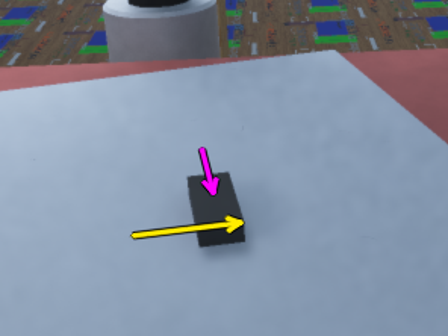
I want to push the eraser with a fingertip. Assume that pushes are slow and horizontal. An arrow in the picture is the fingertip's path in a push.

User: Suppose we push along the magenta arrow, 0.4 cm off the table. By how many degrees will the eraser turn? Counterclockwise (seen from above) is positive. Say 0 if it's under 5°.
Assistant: 0
